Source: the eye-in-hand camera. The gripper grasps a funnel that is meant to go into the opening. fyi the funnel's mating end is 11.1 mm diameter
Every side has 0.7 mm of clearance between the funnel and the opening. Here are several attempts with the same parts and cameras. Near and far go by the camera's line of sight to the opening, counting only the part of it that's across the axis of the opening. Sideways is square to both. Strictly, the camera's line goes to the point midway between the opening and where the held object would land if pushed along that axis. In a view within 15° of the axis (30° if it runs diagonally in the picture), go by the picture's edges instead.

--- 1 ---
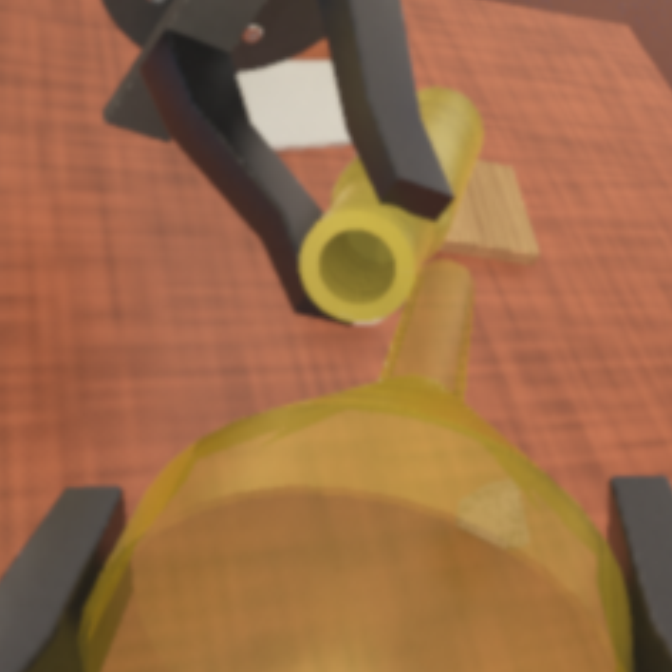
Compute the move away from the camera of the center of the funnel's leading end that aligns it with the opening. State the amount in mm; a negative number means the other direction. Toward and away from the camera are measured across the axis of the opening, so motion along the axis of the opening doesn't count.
7.1
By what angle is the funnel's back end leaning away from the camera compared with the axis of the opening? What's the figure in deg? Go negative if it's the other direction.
10
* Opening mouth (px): (357, 267)
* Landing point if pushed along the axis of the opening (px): (451, 264)

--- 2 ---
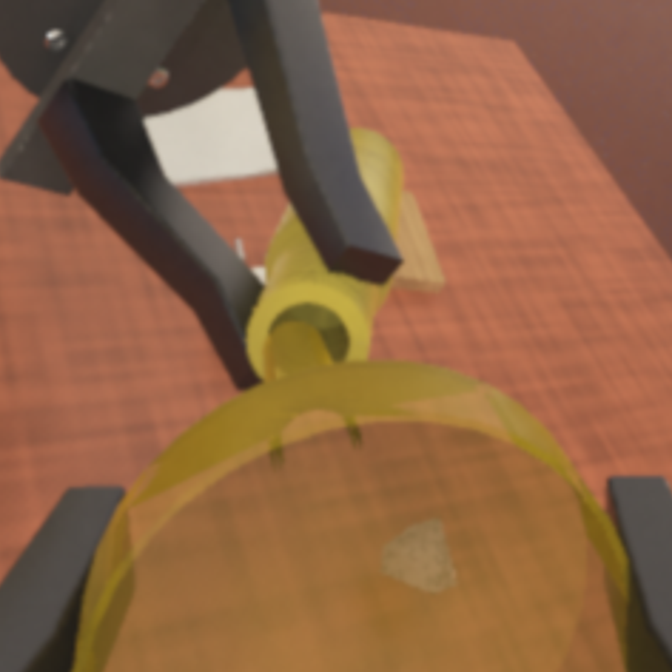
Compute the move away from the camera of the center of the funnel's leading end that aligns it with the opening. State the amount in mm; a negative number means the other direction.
-0.7
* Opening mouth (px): (308, 341)
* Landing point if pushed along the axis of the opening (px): (295, 342)

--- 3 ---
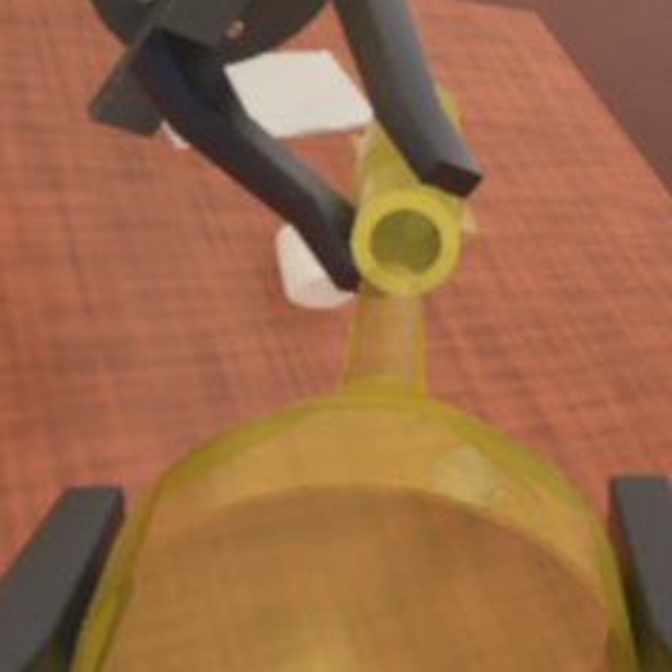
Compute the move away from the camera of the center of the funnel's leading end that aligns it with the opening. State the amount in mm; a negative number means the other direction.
1.4
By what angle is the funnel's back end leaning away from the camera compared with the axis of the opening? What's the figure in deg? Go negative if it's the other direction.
10
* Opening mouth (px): (405, 243)
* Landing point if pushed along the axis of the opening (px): (395, 234)

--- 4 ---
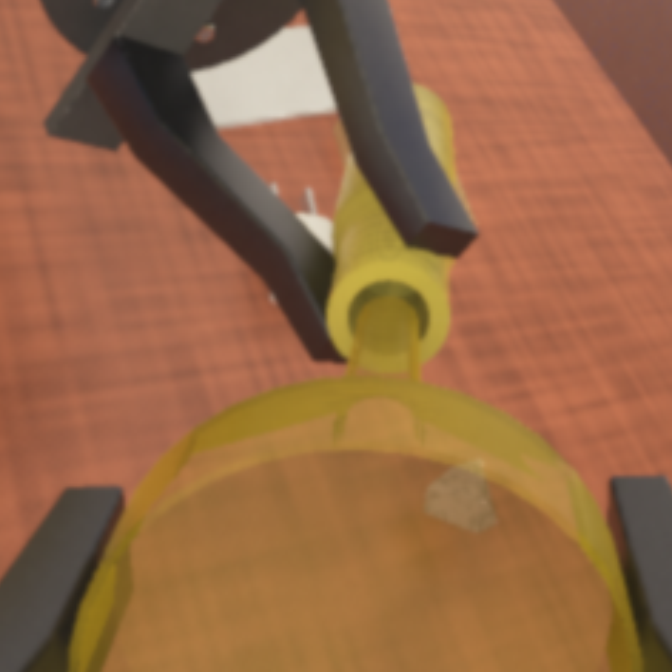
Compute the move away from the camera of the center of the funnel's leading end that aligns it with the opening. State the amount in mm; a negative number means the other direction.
0.0
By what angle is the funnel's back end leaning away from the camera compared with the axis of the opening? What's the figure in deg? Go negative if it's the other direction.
0
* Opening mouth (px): (388, 318)
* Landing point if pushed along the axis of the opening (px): (388, 318)

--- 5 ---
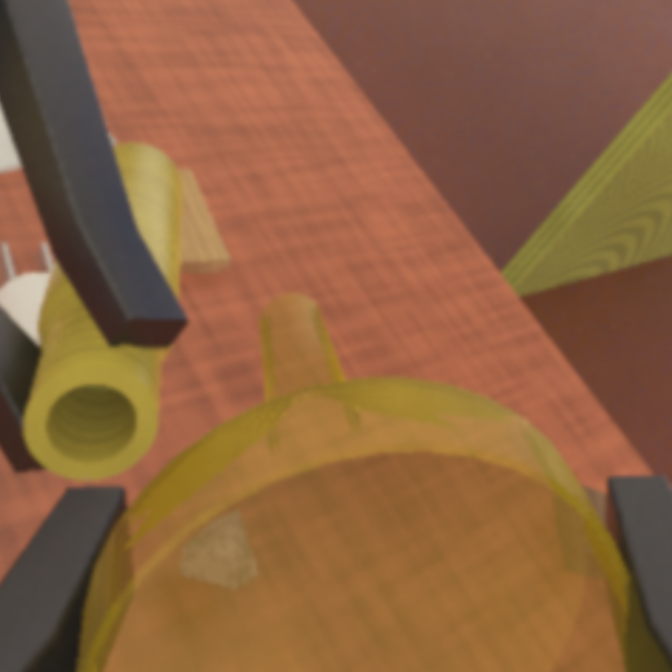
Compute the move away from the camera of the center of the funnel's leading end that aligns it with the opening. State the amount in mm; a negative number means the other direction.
14.4
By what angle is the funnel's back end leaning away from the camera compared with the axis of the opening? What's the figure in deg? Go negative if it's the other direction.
1
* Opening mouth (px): (92, 423)
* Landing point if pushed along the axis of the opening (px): (290, 320)

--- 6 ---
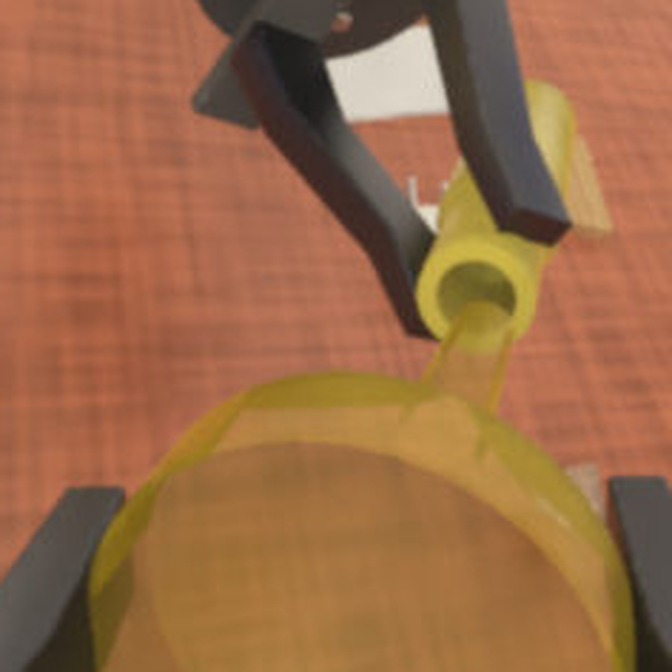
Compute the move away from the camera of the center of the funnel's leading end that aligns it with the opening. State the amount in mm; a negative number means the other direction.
-1.0
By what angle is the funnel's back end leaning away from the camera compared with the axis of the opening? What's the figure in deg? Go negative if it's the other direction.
1
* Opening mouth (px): (475, 298)
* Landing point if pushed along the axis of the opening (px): (489, 308)

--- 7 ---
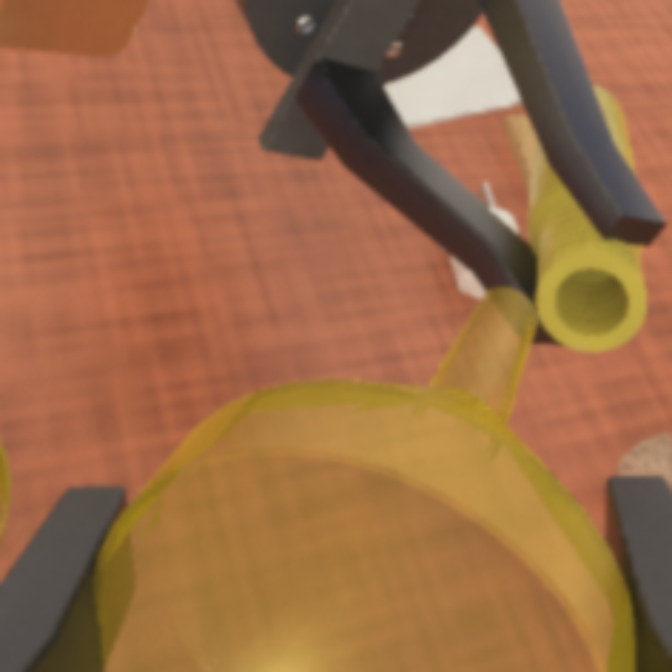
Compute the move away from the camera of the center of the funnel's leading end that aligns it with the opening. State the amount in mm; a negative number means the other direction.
8.8
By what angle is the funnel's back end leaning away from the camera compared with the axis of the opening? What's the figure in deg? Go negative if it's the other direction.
1
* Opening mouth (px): (591, 302)
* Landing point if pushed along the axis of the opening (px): (513, 251)

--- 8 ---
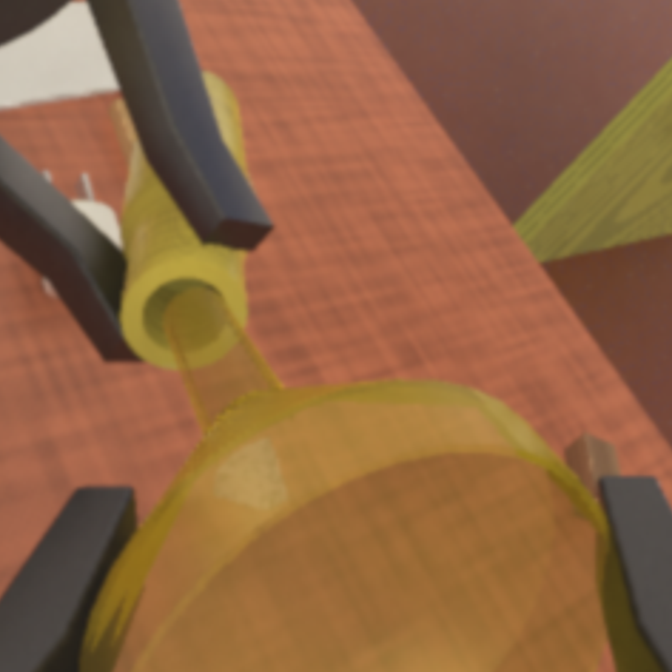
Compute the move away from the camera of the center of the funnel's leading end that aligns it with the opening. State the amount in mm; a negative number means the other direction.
3.9
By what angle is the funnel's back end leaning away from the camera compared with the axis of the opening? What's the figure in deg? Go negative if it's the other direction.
1
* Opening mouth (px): (185, 315)
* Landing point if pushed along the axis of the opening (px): (195, 291)
